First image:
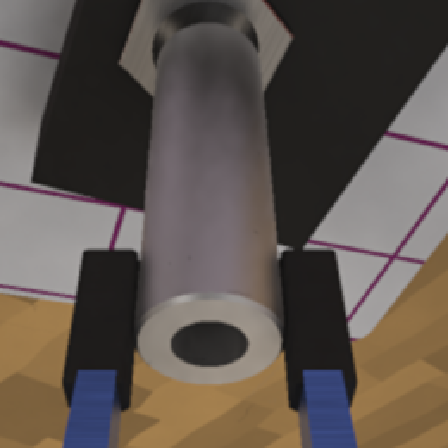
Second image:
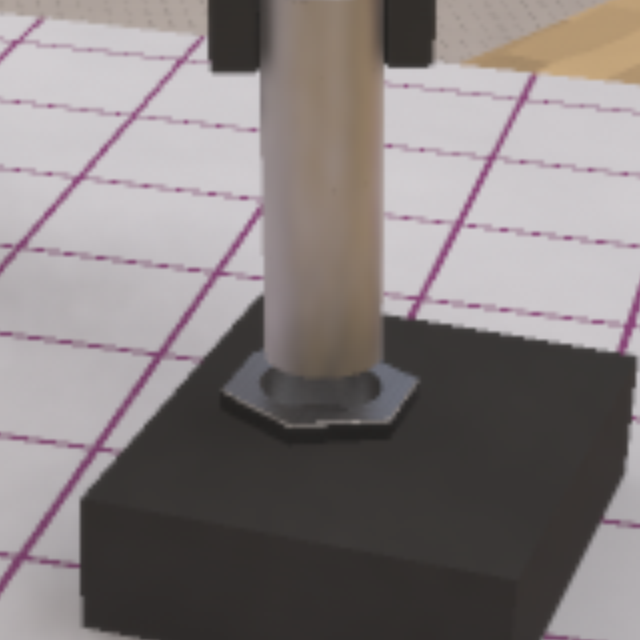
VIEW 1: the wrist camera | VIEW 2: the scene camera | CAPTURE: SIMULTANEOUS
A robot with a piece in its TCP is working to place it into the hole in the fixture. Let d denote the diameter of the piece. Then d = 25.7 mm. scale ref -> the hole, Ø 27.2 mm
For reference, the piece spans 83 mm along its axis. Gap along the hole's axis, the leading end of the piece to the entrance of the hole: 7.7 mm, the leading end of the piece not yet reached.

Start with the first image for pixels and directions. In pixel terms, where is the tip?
(208, 70)
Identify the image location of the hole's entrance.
(205, 51)
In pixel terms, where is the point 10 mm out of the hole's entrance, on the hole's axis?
(207, 73)
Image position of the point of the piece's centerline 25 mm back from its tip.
(208, 133)
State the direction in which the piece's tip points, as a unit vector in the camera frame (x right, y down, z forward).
[0.00, -0.73, 0.68]
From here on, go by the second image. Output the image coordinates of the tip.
(323, 353)
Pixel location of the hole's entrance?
(320, 384)
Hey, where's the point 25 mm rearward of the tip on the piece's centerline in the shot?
(323, 245)
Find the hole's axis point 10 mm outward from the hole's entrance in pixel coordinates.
(322, 342)
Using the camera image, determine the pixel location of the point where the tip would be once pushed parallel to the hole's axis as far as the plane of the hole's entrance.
(322, 385)
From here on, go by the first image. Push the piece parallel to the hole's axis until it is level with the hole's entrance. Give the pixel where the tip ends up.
(207, 53)
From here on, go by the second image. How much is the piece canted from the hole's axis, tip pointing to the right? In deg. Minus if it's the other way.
3
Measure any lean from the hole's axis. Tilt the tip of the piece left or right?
Left
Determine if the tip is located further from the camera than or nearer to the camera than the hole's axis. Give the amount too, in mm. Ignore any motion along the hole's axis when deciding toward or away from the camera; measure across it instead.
0.6 mm nearer
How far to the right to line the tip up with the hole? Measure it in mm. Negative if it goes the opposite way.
-0.4
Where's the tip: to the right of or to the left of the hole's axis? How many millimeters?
0.4 mm right
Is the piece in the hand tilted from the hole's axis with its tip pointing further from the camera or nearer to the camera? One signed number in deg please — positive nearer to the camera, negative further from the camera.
0
